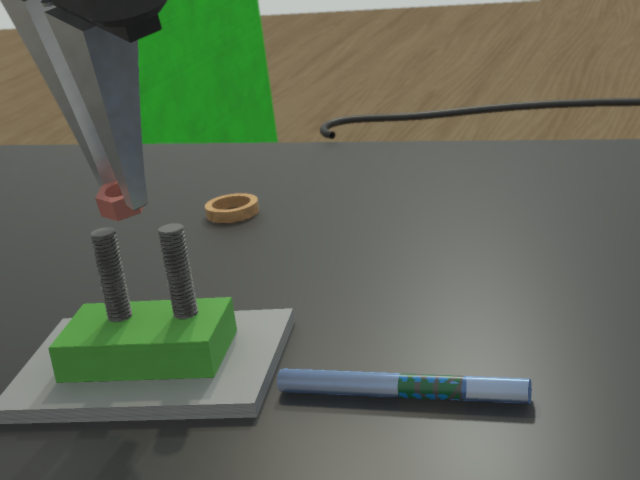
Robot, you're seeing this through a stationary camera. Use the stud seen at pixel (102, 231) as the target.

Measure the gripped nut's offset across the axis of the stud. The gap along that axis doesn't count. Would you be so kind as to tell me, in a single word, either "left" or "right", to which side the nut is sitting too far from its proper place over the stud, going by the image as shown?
right
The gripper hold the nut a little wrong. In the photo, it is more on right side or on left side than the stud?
Right side
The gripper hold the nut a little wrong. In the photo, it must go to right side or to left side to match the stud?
Left side
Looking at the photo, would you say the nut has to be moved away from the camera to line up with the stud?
No
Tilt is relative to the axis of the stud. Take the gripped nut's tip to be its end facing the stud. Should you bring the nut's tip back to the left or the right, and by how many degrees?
The left, 6°
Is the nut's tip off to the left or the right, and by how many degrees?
The right, 6°
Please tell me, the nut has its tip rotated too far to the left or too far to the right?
Too far to the right.
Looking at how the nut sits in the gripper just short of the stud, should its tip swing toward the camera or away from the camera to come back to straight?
Its tip should swing 10° toward the camera.
